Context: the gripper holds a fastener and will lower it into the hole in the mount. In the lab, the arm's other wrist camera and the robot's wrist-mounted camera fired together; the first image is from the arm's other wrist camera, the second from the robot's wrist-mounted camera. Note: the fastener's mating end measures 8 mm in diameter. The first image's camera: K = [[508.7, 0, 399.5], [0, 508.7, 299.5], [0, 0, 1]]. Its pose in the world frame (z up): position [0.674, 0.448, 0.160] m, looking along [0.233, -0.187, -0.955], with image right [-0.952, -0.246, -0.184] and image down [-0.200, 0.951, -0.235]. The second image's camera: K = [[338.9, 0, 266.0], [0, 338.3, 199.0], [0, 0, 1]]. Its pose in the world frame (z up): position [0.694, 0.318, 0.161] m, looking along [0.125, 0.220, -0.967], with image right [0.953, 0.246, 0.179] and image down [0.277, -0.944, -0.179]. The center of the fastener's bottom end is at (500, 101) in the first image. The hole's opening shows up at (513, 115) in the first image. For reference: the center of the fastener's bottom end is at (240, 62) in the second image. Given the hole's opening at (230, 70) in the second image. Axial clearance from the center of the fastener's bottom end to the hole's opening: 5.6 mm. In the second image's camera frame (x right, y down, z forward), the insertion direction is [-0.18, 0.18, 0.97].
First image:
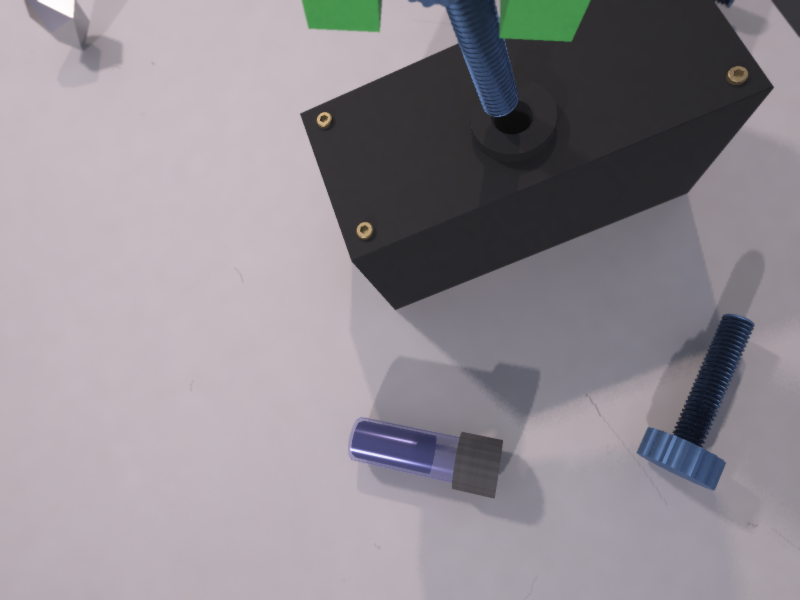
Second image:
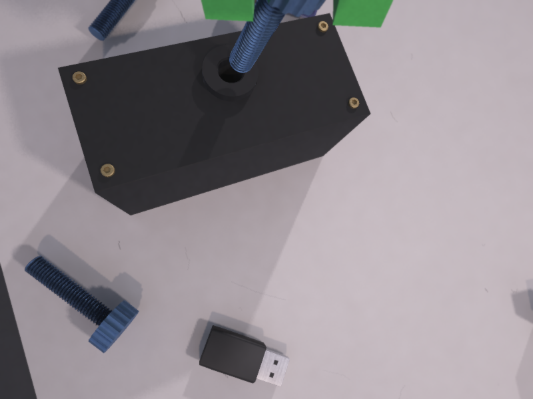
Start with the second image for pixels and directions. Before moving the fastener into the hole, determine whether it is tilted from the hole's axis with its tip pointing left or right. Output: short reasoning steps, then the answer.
Tip at (240, 62)
20 mm back along its center line: (261, 23)
If it were straight, that would be at (248, 19)
The difference has a component of 14.4 px right
At about 3.76 px/mm, that's 14.4 / 3.76 = 3.8 mm
Its top leans asin(3.8 / 20) = 11° that way, so its tip points left
Final answer: Left
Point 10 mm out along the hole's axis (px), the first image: (514, 87)
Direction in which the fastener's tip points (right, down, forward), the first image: [0.37, 0.25, 0.90]
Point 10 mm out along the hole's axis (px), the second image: (233, 52)
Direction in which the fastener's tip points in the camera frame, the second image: [-0.36, 0.14, 0.92]
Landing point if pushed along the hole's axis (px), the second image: (238, 71)
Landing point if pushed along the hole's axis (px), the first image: (500, 116)
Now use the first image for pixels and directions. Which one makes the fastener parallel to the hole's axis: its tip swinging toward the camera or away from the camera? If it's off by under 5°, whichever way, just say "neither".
neither
